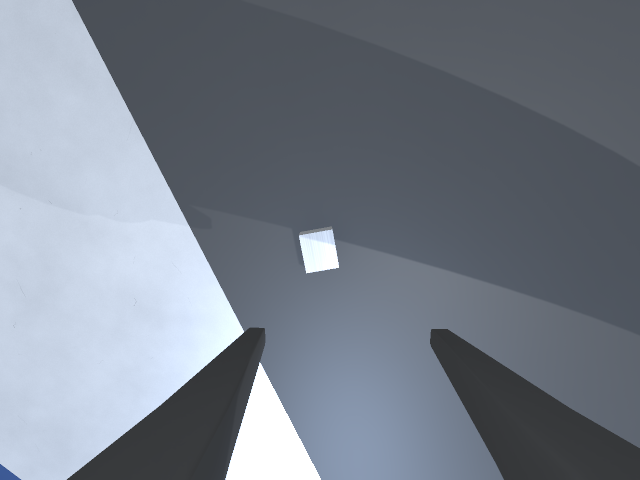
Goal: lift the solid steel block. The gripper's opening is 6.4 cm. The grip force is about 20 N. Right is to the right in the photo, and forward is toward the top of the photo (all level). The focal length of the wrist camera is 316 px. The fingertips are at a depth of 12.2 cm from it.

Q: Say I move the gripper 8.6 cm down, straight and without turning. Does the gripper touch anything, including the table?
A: No.

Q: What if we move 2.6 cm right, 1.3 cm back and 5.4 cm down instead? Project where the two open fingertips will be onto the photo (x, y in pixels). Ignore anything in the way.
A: (328, 309) and (442, 310)

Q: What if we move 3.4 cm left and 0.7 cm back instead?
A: (179, 352) and (342, 353)

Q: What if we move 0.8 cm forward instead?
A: (264, 315) and (431, 316)

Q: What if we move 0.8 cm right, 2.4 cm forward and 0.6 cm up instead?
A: (281, 280) and (462, 281)

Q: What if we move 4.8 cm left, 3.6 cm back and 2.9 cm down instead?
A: (182, 372) and (309, 373)

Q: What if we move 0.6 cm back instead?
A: (265, 348) and (429, 349)

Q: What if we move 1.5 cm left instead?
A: (226, 335) and (391, 336)

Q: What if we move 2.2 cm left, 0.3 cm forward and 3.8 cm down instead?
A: (234, 293) and (361, 293)
